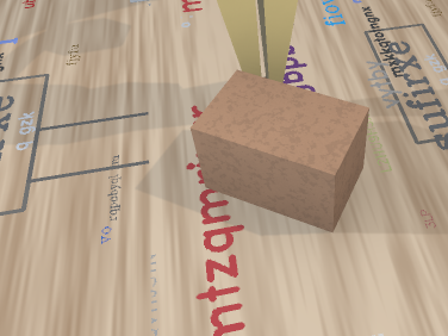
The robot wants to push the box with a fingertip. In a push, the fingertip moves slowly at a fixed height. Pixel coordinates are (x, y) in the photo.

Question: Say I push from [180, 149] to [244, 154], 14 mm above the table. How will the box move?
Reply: It slides along with almost no turn.
